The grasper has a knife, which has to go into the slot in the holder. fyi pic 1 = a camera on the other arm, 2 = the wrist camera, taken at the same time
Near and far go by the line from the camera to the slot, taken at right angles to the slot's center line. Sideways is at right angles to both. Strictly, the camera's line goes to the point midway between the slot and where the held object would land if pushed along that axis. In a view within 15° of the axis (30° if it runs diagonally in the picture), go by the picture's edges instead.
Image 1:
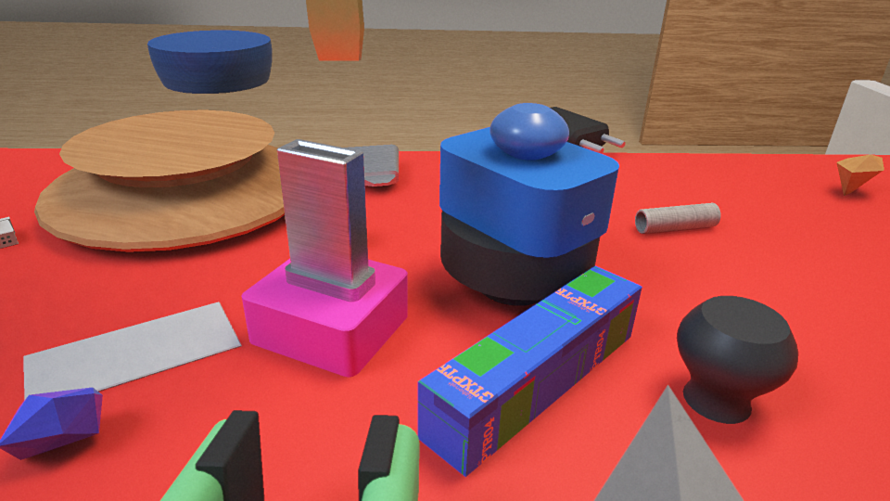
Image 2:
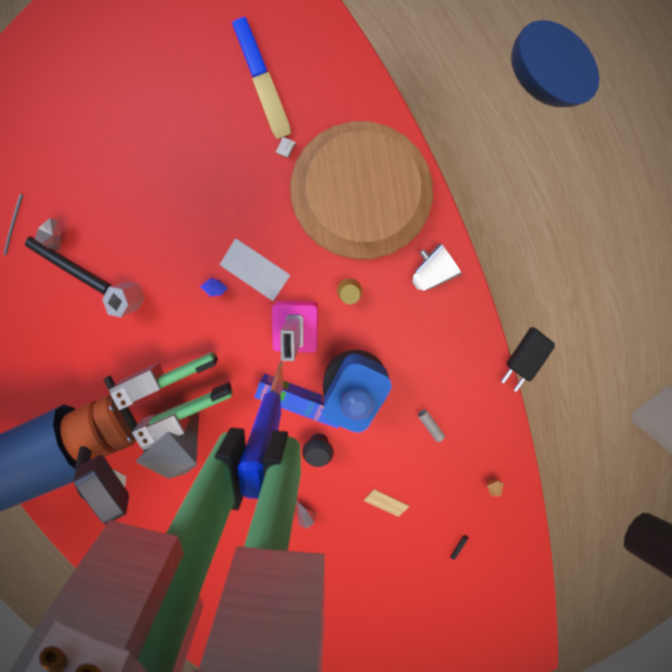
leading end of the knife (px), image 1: [339, 60]
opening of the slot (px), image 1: [320, 149]
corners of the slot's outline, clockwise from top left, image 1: [288, 147], [299, 142], [351, 152], [342, 158]
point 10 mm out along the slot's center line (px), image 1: [317, 116]
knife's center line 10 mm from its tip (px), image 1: [335, 19]
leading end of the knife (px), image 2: [282, 369]
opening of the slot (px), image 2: [287, 346]
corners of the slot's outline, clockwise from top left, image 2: [283, 334], [290, 334], [290, 357], [284, 357]
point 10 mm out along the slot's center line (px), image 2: [285, 350]
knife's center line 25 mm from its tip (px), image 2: [279, 380]
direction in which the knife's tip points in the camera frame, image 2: [-0.07, -0.17, 0.98]
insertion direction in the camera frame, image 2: [0.02, -0.28, 0.96]
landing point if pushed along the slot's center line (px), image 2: [287, 357]
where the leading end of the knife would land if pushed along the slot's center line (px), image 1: [345, 154]

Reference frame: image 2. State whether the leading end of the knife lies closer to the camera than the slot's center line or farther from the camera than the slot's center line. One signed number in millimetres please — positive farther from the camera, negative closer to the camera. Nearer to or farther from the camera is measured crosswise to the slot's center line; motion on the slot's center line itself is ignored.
8

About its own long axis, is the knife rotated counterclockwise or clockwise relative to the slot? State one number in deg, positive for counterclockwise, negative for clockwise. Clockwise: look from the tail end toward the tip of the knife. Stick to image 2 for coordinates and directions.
0

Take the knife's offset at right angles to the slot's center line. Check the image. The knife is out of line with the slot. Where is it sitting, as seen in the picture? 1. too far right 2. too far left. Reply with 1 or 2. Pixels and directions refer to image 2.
1

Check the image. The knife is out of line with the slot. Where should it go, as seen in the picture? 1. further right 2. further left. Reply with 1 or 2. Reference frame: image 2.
2

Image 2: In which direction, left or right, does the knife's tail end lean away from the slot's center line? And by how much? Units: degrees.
2 degrees right

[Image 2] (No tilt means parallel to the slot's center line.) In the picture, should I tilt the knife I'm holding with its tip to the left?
No

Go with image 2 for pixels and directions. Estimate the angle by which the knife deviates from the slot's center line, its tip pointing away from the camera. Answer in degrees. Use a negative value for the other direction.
8

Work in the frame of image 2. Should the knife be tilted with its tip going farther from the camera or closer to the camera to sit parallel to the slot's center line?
closer

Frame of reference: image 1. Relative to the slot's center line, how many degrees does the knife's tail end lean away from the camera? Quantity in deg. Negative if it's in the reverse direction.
8

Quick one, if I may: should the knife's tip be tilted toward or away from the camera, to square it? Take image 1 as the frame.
Away
